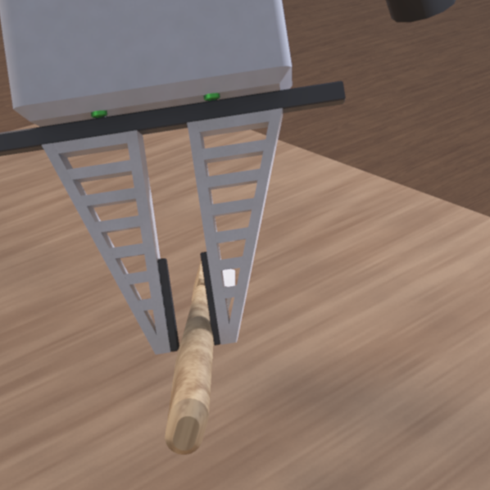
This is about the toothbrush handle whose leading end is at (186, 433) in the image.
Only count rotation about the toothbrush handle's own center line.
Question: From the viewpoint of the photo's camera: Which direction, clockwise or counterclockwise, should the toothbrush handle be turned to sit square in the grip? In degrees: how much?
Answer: 24° counterclockwise

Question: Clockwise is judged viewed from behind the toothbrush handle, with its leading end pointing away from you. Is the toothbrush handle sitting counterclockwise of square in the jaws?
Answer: Yes

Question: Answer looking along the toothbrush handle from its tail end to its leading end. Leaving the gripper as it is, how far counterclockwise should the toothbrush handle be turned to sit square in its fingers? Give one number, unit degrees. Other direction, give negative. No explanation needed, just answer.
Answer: -24
